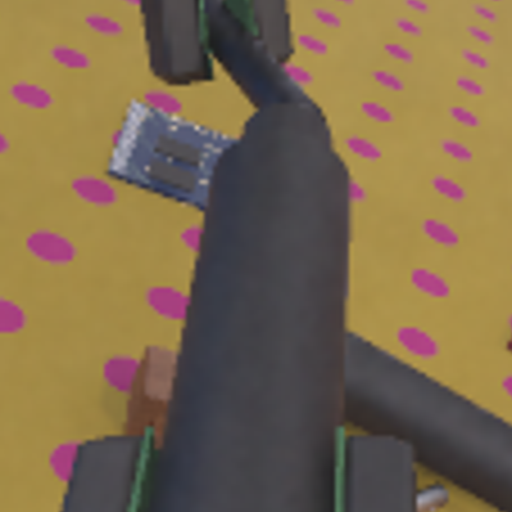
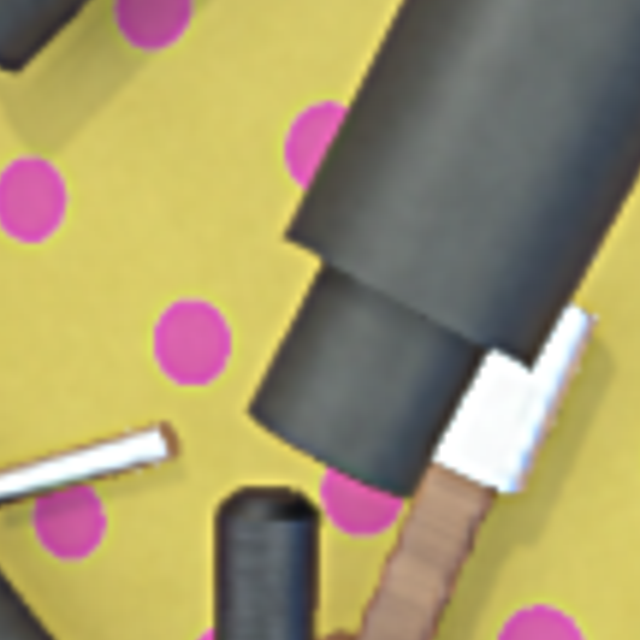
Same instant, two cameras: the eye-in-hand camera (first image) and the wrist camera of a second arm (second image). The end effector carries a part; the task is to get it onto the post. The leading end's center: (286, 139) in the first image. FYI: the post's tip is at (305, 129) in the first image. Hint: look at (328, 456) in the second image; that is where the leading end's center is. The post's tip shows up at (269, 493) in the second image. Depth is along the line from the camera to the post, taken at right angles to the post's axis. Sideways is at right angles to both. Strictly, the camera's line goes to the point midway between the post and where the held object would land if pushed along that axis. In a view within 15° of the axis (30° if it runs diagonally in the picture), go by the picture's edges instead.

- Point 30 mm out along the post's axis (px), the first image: (403, 243)
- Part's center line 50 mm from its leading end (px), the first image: (255, 418)
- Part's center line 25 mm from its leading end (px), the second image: (517, 97)
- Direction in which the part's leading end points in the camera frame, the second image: [-0.47, 0.87, 0.17]
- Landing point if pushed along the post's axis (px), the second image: (326, 498)
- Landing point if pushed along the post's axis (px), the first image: (279, 130)
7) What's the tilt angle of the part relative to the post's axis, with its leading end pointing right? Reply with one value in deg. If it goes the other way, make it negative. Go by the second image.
-26
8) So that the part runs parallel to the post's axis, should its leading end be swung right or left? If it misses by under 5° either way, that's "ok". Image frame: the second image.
Right
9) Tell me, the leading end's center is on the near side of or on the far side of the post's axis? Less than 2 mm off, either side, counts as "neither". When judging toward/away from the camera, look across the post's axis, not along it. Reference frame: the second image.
neither
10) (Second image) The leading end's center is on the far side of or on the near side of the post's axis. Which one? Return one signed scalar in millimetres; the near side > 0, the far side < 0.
0.8
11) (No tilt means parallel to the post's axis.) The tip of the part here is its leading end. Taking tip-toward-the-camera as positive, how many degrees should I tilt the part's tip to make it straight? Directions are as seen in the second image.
-5 degrees
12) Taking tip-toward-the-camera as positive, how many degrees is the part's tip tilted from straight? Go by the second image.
5 degrees
